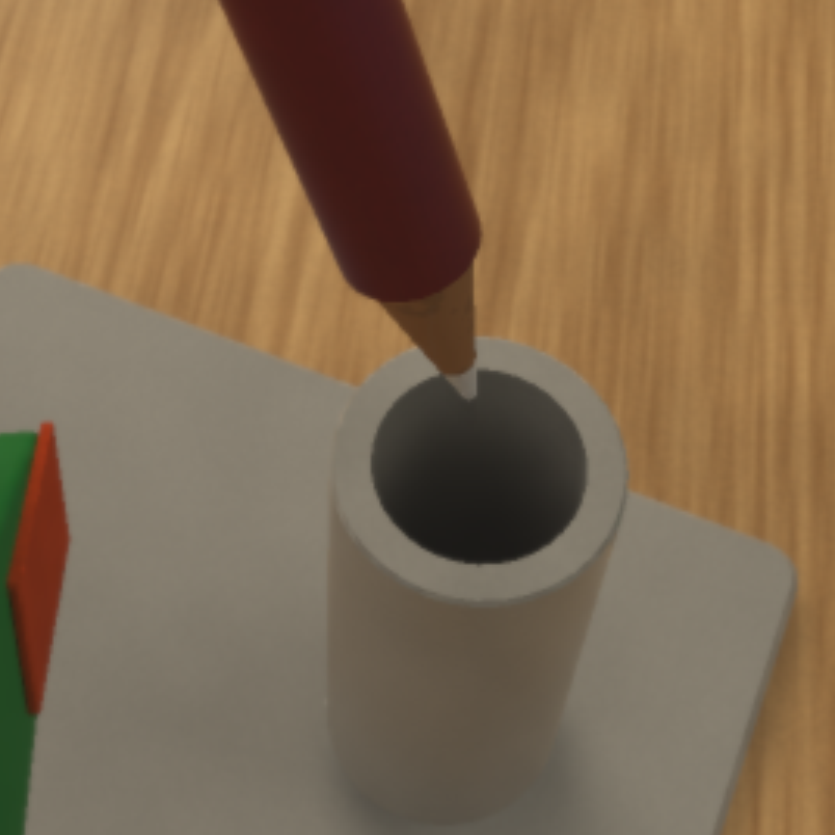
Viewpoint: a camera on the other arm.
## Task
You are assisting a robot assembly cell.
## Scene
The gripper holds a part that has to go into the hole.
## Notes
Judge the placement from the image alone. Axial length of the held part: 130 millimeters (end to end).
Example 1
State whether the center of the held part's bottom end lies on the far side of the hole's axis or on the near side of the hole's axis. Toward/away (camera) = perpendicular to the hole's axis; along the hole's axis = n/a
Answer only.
far side
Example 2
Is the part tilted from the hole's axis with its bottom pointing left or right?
right
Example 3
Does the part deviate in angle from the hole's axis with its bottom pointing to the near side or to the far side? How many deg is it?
4° to the near side
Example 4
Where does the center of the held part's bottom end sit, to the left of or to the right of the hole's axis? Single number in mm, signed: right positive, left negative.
-1.5
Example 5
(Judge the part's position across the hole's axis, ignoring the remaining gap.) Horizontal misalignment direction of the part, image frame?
left
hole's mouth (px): (479, 463)
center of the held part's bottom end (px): (469, 394)
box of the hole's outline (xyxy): [370, 369, 587, 564]
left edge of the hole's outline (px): (372, 447)
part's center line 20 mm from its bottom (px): (407, 237)
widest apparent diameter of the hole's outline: 217 px
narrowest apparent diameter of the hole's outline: 193 px
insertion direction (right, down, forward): [-0.03, 0.56, 0.83]
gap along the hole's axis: 8.3 mm
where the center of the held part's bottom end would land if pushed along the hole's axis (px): (463, 442)
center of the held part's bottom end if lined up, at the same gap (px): (486, 416)
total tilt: 18°
